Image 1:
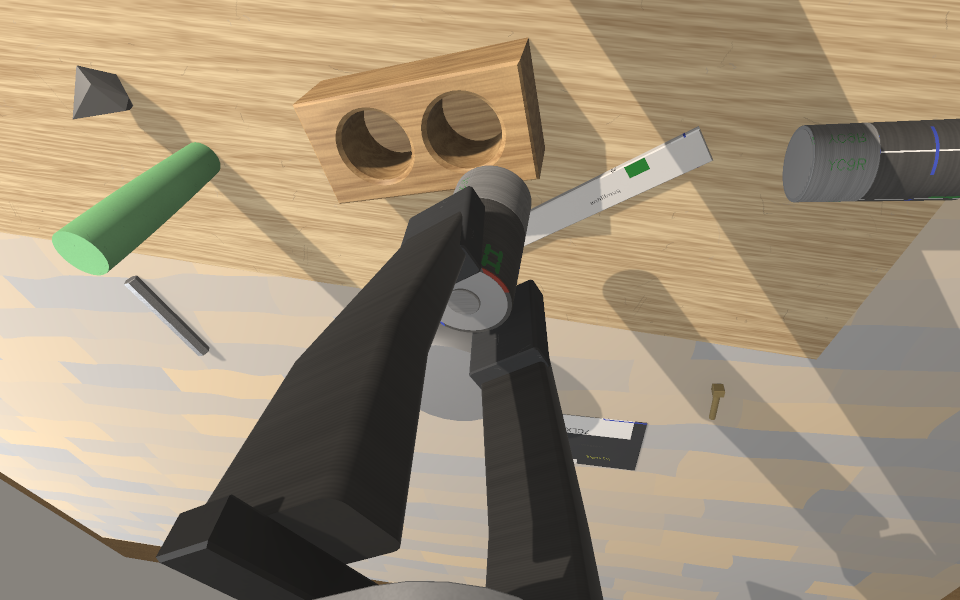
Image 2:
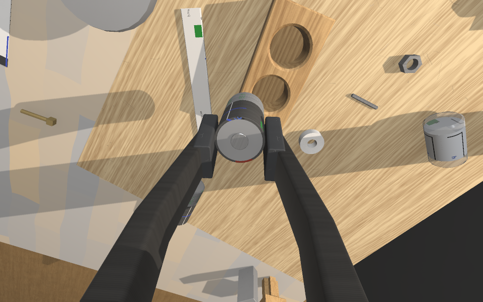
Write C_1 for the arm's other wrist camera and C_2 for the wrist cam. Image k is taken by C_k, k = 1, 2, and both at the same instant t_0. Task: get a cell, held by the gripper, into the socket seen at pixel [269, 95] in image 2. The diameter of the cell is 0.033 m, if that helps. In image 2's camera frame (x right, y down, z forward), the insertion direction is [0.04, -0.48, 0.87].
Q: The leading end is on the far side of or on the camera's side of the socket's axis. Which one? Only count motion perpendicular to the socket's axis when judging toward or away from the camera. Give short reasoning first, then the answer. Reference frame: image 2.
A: Image 2: leading end at [244, 110], socket at [269, 95]
Image 1: leading end at [492, 200], socket at [463, 134]
Let g be the gap along the axis, d the offset away from image 2's camera, and s the offset to the right in image 2
s ≈ -23.6 mm
In image 2 it looks 7.4 mm out along the axis: 0.28 g + 0.94 d + 0.17 s = 7.4
In image 1 it looks 17.7 mm out along the axis: 0.45 g - 0.81 d - 0.38 s = 17.7
Solving: g = 26.9 mm, d = 4.1 mm
=> far side
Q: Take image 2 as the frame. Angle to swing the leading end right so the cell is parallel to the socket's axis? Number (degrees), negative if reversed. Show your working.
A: Leading end at [244, 110]
50 mm back along its center line: [240, 134]
If it were straight, that would be at [242, 135]
The difference has a component of 2.0 px left
At about 1.45 px/mm, that's 2.0 / 1.45 = 1.4 mm
Its rear end leans asin(1.4 / 50) = 2° that way, so its leading end points right
=> -2
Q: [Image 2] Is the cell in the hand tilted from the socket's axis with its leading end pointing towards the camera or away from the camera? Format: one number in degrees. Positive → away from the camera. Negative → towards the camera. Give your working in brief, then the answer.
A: If it were straight, the cell would be seen about 20° from end-on
It's seen about 19° from end-on
Its rear end leans 20 - 19 = 1° towards the camera, so its leading end points away from the camera
=> 1
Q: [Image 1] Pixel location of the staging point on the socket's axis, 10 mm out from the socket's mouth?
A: [458, 144]
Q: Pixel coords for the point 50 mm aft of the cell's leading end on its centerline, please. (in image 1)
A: [470, 278]
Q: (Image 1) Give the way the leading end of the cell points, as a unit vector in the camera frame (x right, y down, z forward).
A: [0.18, -0.70, 0.70]
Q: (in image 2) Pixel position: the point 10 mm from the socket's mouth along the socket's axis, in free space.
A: [270, 98]
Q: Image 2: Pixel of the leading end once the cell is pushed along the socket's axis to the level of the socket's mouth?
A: [245, 101]
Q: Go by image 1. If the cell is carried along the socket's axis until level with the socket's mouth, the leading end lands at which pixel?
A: [501, 170]
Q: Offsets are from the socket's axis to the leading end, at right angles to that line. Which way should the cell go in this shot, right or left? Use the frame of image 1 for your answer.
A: It should go left.
